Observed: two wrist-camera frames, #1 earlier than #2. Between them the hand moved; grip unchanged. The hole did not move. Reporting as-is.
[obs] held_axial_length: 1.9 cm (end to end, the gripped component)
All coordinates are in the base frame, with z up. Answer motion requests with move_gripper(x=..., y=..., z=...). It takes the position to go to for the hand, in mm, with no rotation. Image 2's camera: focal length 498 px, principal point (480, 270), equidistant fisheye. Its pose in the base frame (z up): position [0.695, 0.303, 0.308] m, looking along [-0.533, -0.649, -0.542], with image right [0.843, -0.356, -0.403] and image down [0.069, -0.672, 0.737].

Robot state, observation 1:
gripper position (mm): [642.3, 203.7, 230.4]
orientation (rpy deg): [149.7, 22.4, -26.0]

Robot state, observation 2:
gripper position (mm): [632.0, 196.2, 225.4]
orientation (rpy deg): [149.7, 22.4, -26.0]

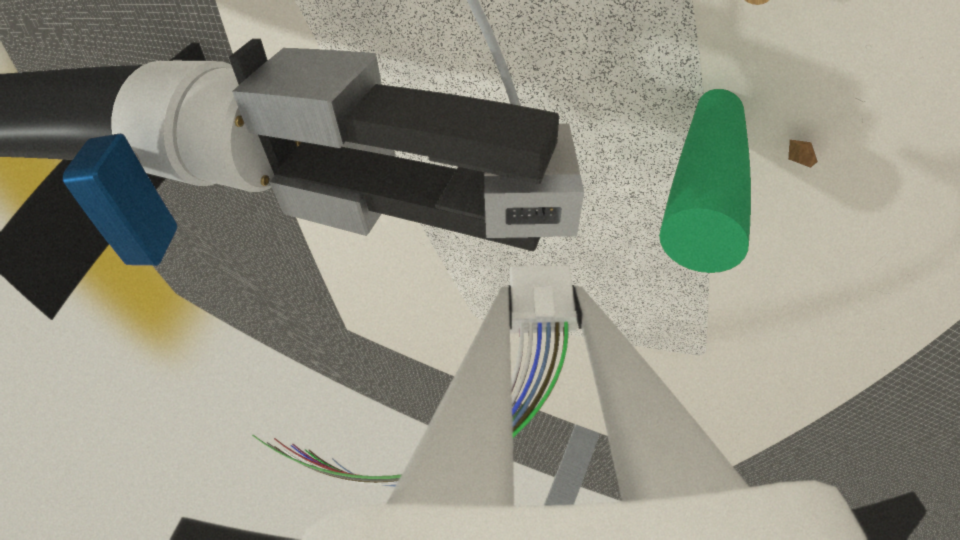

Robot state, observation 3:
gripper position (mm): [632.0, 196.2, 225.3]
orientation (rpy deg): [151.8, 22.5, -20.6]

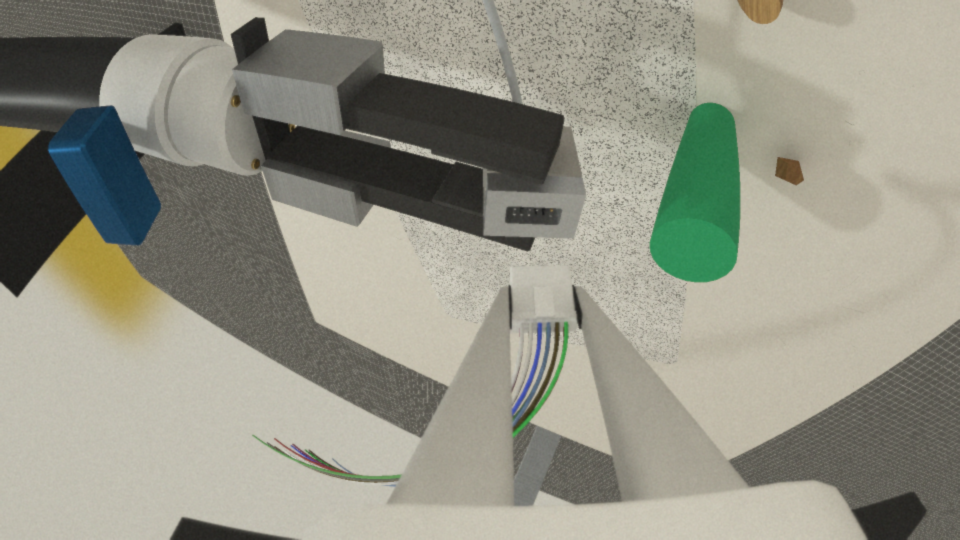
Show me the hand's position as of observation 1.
[642.3, 203.7, 230.4]
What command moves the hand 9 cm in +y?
move_gripper(x=632.0, y=286.2, z=225.3)
